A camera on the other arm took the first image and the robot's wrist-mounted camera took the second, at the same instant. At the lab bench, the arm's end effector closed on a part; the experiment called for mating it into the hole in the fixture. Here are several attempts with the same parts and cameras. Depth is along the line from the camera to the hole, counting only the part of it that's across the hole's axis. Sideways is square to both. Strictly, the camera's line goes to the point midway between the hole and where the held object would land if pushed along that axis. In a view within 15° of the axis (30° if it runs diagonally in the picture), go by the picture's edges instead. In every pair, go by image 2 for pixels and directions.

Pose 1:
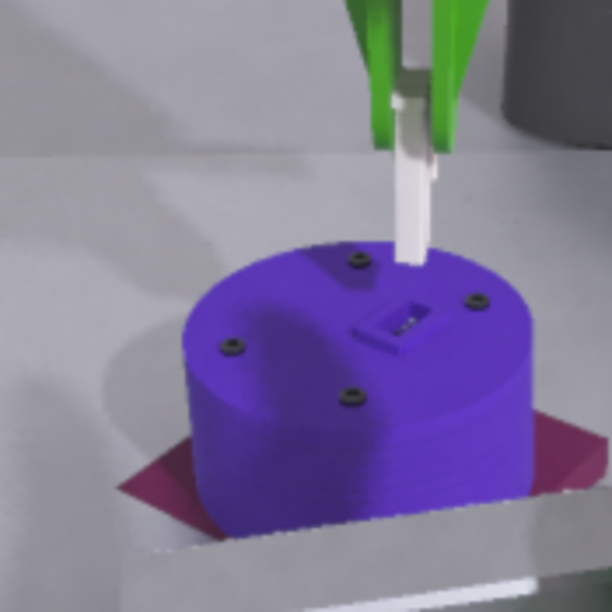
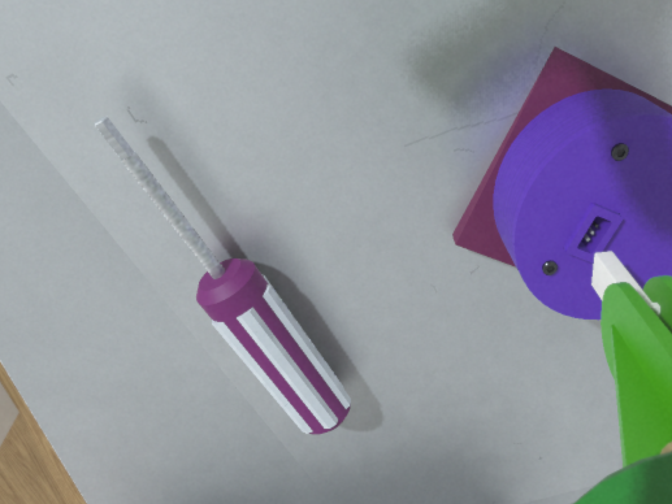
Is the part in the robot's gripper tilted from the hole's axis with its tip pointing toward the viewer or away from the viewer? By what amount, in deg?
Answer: 1.8 deg away
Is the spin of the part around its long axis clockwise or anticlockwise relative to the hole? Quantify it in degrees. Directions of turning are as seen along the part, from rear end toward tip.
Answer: 28.2 deg anticlockwise
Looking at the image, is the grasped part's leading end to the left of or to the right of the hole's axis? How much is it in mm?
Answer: 3.4 mm left
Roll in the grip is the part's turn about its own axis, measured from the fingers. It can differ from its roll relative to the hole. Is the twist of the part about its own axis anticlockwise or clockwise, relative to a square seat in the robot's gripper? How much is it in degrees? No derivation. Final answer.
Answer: 2.7 deg clockwise
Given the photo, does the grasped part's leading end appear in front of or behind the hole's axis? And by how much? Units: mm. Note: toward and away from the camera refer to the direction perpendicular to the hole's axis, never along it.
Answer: 2.5 mm behind
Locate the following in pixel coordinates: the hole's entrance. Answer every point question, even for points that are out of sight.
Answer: (594, 235)
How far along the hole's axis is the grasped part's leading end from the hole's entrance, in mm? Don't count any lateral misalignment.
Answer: 10.2 mm

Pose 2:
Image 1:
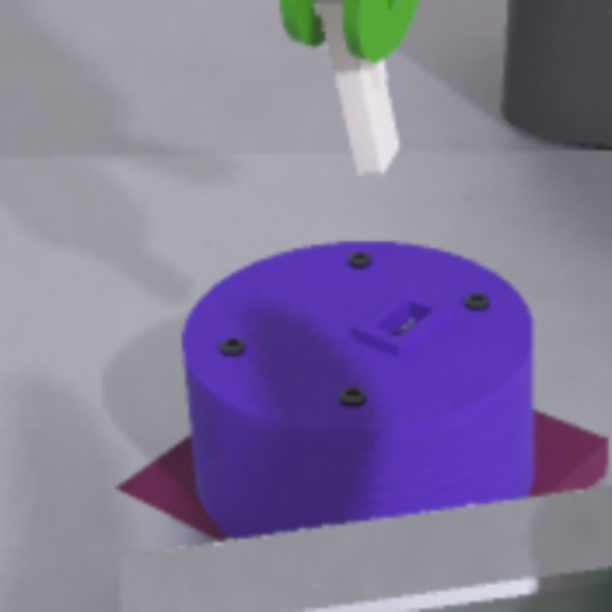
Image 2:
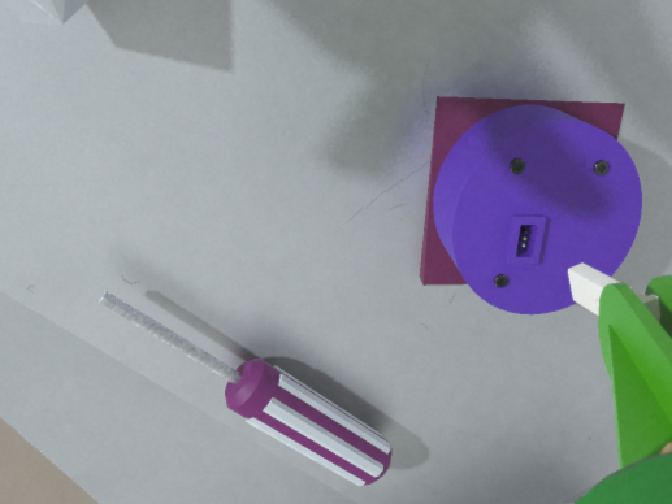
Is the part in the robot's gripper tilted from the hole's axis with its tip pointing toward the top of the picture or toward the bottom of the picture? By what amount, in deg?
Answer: 5.1 deg down
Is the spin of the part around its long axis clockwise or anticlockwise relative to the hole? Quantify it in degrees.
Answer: 20.1 deg anticlockwise
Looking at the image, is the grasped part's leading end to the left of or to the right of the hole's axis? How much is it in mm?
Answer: 4.7 mm right
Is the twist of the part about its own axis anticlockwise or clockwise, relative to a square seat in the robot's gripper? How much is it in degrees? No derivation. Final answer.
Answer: 9.7 deg anticlockwise
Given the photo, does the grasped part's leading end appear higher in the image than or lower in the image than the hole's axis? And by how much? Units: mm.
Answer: 1.6 mm lower
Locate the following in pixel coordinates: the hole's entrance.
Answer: (526, 240)
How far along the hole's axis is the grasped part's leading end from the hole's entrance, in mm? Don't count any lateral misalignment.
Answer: 26.0 mm

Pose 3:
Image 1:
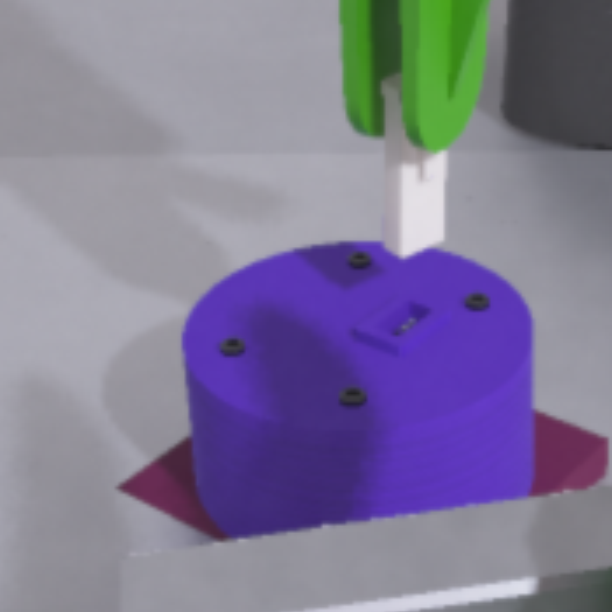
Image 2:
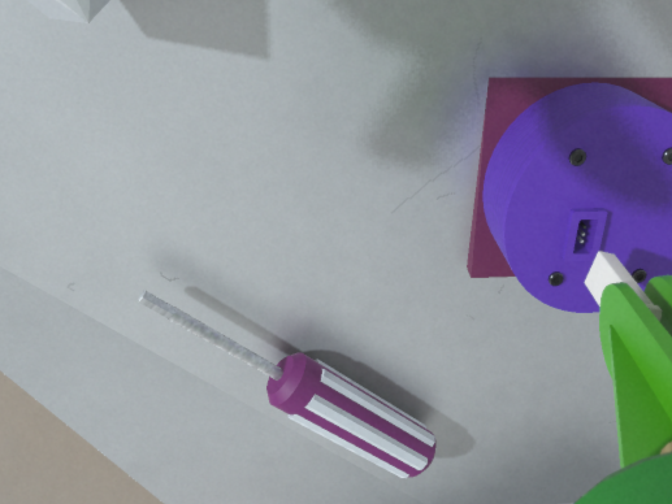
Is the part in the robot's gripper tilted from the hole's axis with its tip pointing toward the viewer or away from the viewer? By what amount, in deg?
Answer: 1.8 deg away
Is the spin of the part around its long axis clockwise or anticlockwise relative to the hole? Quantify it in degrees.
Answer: 12.9 deg clockwise
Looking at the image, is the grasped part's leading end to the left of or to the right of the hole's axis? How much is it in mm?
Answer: 2.3 mm left
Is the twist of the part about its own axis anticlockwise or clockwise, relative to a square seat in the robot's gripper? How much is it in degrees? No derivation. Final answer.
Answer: 21.7 deg clockwise
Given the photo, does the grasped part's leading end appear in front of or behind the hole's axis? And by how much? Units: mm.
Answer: 2.3 mm behind
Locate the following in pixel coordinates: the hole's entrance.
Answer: (585, 237)
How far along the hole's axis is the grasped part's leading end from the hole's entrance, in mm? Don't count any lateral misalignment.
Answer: 11.9 mm

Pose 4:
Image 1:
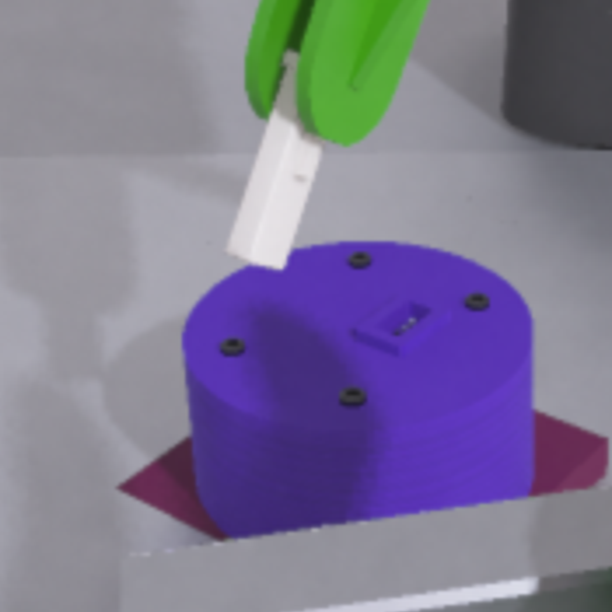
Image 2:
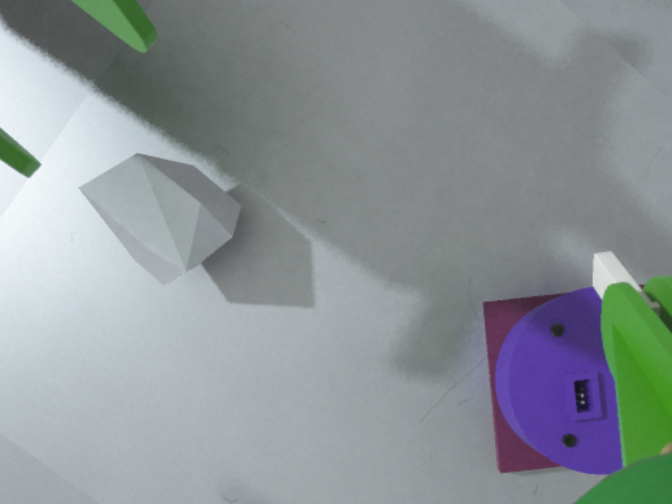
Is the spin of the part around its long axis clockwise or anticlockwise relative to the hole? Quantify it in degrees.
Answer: 2.8 deg anticlockwise
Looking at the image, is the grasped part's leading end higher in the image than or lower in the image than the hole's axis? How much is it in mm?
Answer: 33.5 mm higher
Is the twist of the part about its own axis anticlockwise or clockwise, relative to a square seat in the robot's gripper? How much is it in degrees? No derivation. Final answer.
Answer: 0.0 deg
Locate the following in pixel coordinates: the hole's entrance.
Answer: (583, 395)
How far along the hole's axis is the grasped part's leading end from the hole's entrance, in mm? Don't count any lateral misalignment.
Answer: 26.3 mm

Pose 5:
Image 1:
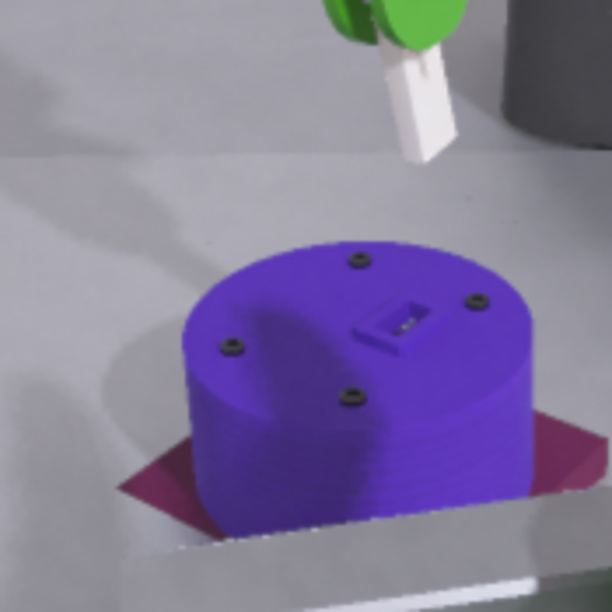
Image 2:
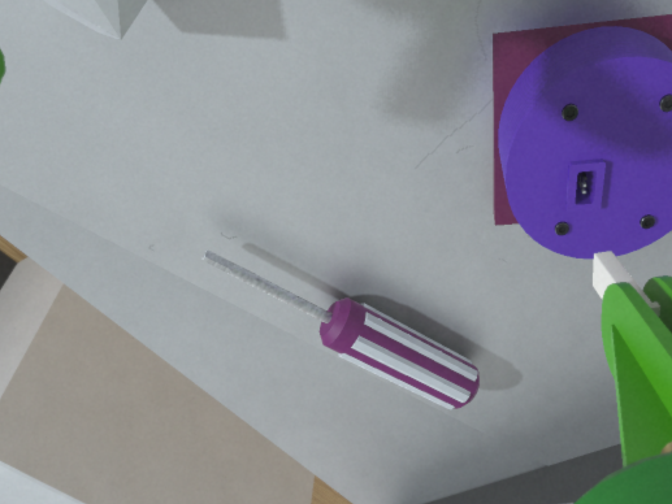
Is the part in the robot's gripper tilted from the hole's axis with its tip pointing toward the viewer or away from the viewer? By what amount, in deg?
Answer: 3.5 deg away
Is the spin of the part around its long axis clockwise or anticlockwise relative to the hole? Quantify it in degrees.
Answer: 1.4 deg anticlockwise
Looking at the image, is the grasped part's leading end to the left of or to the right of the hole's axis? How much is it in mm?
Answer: 3.1 mm left
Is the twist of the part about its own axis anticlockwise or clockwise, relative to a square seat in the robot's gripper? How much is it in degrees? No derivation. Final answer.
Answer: 0.0 deg
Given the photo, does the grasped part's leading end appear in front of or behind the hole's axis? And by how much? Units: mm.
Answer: 7.6 mm behind
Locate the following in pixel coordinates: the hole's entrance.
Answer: (585, 188)
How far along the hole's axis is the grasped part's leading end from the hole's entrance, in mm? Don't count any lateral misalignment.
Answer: 26.6 mm

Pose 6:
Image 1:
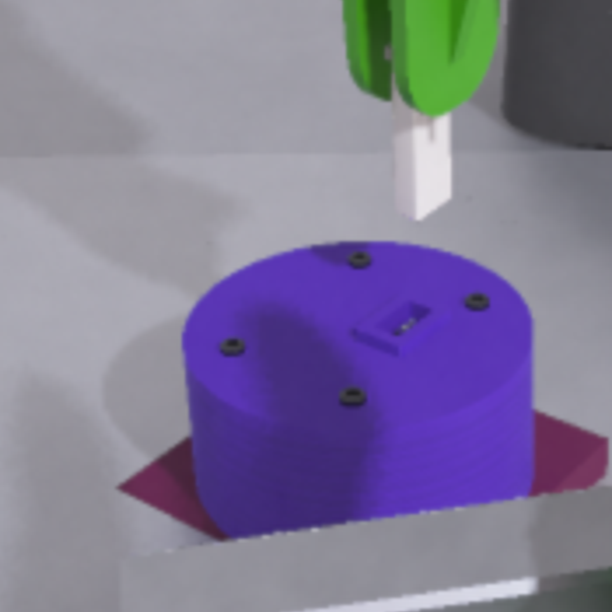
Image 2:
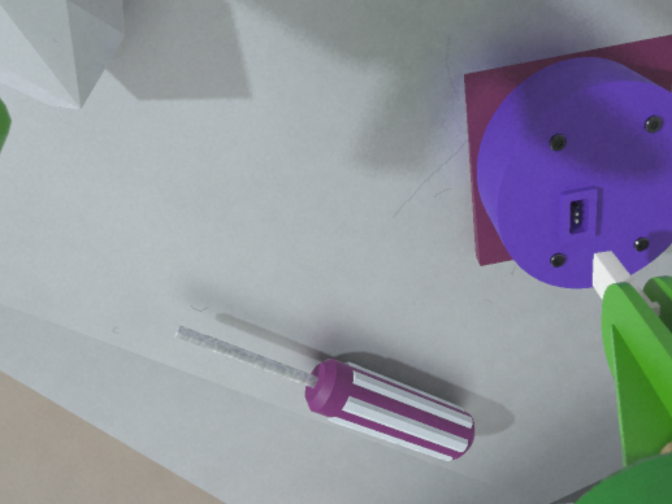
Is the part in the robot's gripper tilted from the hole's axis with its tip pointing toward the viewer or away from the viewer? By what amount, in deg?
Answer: 3.3 deg away
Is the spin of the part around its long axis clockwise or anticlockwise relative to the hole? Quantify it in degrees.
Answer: 1.1 deg clockwise
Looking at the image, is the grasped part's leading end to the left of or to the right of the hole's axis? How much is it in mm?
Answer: 3.3 mm left
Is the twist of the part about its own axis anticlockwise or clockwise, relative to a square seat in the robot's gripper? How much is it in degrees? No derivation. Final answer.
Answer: 0.0 deg
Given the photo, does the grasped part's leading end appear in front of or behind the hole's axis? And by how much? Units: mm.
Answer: 5.1 mm behind
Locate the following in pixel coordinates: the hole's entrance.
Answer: (579, 216)
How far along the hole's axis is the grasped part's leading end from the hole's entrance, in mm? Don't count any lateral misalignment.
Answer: 17.4 mm
